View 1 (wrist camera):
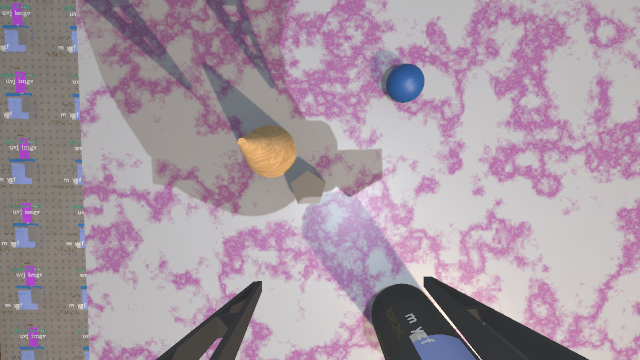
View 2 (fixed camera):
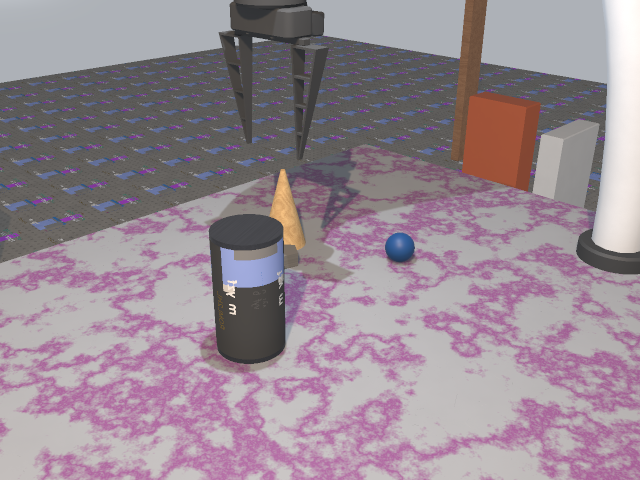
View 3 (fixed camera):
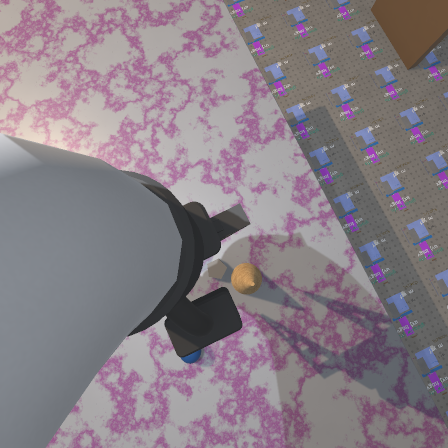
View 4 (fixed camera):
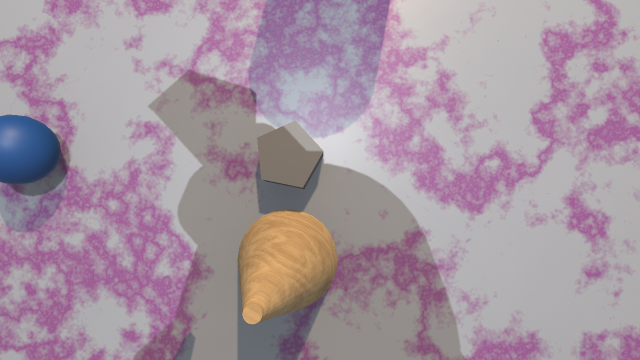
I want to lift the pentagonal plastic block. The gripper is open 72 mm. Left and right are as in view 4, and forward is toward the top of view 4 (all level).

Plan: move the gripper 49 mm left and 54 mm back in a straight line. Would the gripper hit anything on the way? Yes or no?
No
